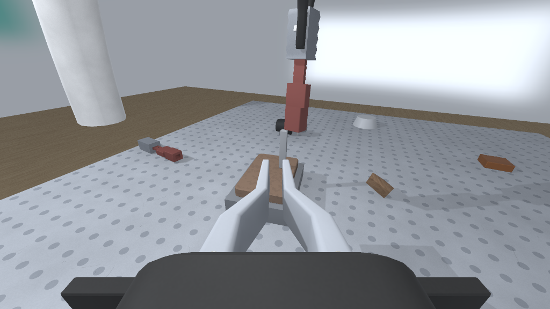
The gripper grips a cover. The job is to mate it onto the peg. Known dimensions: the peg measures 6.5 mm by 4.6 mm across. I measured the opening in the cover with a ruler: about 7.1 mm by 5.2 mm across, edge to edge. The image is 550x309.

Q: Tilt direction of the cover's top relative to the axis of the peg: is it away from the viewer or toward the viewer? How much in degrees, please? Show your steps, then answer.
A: If it were straight, the cover would be seen about 71° from end-on
It's seen about 76° from end-on
Its top leans 76 - 71 = 5° away from the viewer, so its lower end points toward the viewer
So: 5 degrees away
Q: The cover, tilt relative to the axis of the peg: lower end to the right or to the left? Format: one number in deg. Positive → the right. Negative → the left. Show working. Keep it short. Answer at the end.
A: Lower end at (295, 129)
50 mm back along its center line: (300, 60)
If it were straight, that would be at (300, 60)
The difference has a component of 0.6 px to the right
At about 1.45 px/mm, that's 0.6 / 1.45 = 0.4 mm
Its top leans asin(0.4 / 50) = 0° that way
So: 0
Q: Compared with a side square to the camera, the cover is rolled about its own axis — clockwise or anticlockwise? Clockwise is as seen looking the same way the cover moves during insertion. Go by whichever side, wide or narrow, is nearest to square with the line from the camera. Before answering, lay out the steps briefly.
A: Across its lower end, its midline runs from (287, 128) to (302, 131)
Square to the camera, that would run from (286, 129) to (304, 130)
So it's rolled about 31° clockwise
So: Clockwise
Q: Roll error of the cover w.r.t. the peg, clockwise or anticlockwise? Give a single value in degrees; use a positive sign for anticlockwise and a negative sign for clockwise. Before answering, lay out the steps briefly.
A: Across its lower end, its midline runs from (287, 128) to (302, 131)
Matched to the peg, that would run from (286, 129) to (304, 130)
So it's rolled about 23° clockwise
So: -23
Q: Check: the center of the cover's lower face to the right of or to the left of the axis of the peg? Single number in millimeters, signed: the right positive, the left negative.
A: 9.5
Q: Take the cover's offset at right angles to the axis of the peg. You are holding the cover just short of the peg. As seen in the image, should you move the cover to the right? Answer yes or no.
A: No
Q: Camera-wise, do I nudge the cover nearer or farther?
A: farther
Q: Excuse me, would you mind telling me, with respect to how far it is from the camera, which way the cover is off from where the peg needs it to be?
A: Too near the camera
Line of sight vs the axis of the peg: 71 degrees
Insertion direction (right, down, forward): [-0.03, 0.89, 0.45]
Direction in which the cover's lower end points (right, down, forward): [-0.04, 0.93, 0.37]
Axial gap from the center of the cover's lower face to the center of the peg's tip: 11.0 mm
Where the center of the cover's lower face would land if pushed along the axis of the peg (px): (294, 142)
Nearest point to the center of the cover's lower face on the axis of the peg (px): (284, 118)
